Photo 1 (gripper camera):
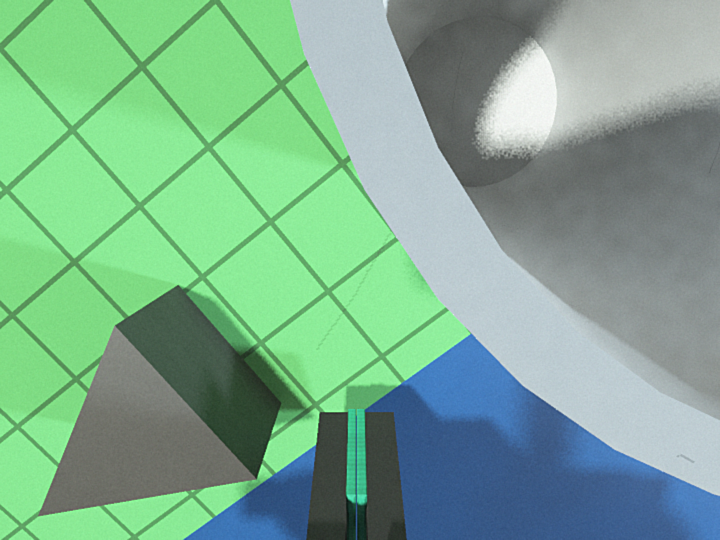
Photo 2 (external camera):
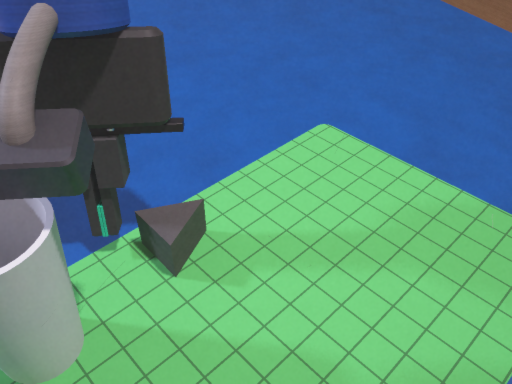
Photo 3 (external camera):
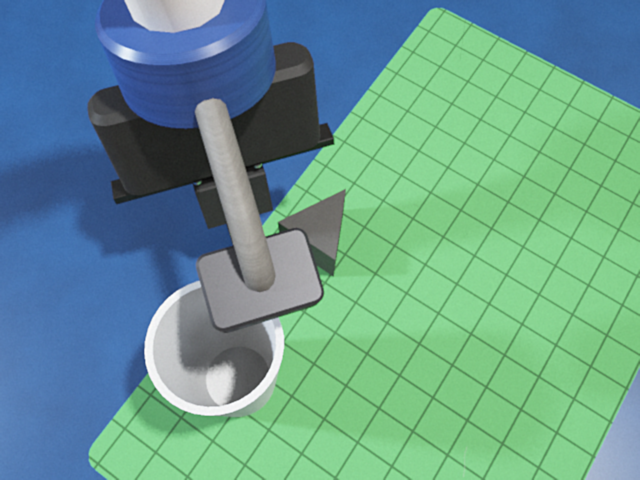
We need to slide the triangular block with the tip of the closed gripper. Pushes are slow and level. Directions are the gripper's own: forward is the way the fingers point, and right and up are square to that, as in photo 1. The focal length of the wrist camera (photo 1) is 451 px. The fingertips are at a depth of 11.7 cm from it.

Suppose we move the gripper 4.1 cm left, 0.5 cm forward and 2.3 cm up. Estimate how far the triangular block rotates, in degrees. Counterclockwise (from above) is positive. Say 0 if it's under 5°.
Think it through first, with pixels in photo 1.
The push goes from (356, 432) to (190, 348).
In photo 1, it goes mostly left.
The center of mass is at (168, 404).
The push's line passes above the center of mass.
Pushing left, above the center of mass, turns it counterclockwise.
Answer: 18

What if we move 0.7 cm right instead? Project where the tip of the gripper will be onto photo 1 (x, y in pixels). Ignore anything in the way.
(385, 432)
